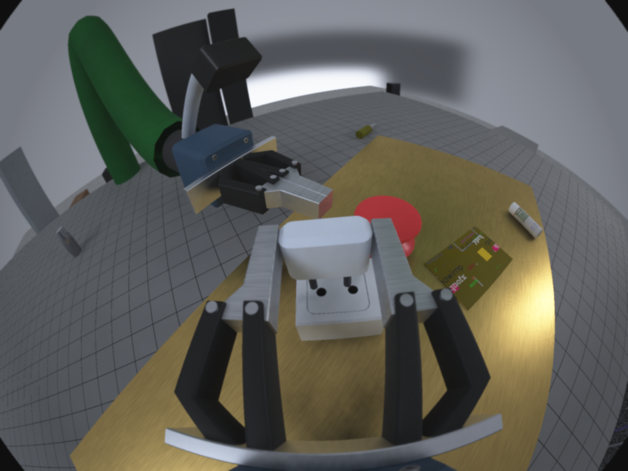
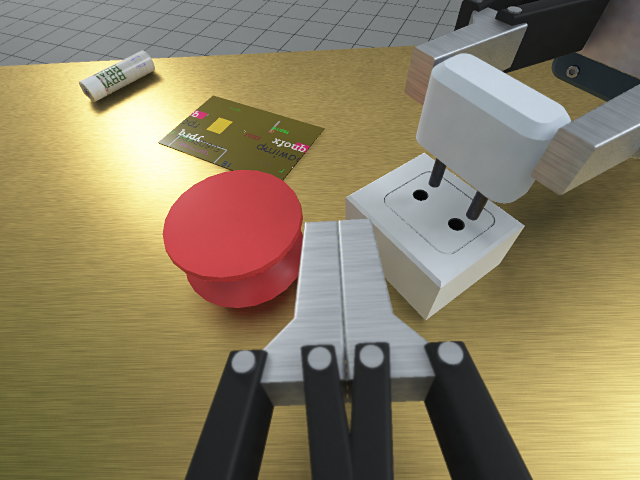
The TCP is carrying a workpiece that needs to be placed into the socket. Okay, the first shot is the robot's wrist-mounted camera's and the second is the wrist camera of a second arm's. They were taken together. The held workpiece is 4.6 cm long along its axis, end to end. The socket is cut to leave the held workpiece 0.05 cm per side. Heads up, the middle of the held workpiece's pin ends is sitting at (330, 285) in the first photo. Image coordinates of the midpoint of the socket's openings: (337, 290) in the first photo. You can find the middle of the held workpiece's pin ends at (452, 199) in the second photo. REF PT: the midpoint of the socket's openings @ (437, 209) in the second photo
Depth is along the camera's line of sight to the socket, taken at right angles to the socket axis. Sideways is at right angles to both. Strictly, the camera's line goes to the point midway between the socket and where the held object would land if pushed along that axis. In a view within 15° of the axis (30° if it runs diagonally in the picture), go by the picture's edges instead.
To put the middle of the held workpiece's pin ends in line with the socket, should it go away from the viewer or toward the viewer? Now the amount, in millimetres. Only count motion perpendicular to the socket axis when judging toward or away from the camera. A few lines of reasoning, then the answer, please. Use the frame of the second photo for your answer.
The second photo: bottom at (452, 199), socket at (437, 209)
The first photo: bottom at (330, 285), socket at (337, 290)
Let g be the gap along the axis, d the offset away from the second photo's camera, and s the offset to the right in the second photo
s ≈ 3.8 mm
In the second photo it looks 4.7 mm out along the axis: 0.68 g + 0.73 d - 0.01 s = 4.7
In the first photo it looks 3.0 mm out along the axis: 0.51 g - 0.7 d - 0.5 s = 3.0
Solving: g = 8.1 mm, d = -1.1 mm
Answer: away, 1.1 mm

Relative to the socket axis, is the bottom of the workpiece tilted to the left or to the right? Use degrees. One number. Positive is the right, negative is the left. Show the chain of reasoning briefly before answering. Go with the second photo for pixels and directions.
Bottom at (452, 199)
30 mm back along its center line: (479, 134)
If it were straight, that would be at (476, 132)
The difference has a component of 3.4 px to the right
At about 3.5 px/mm, that's 3.4 / 3.5 = 1.0 mm
Its back end leans asin(1.0 / 30) = 2° that way, so its bottom points to the left
Answer: -2

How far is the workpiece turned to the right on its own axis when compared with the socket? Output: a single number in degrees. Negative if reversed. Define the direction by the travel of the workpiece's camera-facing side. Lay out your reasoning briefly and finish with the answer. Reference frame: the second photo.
Across its bottom, its midline runs from (430, 181) to (476, 220)
Matched to the socket, that would run from (429, 181) to (476, 219)
So it's rolled about 1° to the left
Answer: -1

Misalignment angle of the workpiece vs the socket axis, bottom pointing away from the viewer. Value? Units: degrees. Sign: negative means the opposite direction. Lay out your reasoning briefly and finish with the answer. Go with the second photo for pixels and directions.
If it were straight, the workpiece would be seen about 45° from end-on
It's seen about 44° from end-on
Its back end leans 45 - 44 = 1° toward the viewer, so its bottom points away from the viewer
Answer: 1

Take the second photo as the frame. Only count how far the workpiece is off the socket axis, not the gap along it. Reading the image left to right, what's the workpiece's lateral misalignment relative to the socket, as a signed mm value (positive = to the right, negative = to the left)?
+3.8 mm

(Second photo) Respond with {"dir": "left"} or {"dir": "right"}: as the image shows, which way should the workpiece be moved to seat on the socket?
{"dir": "left"}
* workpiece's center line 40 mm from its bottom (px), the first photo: (325, 237)
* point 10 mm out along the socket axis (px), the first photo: (337, 282)
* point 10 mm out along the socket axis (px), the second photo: (443, 191)
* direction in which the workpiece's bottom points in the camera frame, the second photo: [0.03, 0.56, 0.83]
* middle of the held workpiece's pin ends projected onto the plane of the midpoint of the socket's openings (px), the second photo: (447, 213)
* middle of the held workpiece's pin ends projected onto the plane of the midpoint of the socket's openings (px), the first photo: (330, 292)

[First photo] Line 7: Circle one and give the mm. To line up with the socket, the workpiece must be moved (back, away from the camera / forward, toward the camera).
Back, away from the camera, 1.2 mm

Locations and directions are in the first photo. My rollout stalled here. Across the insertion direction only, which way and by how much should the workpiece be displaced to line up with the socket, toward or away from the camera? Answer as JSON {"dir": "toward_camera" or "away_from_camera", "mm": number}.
{"dir": "away_from_camera", "mm": 1.2}
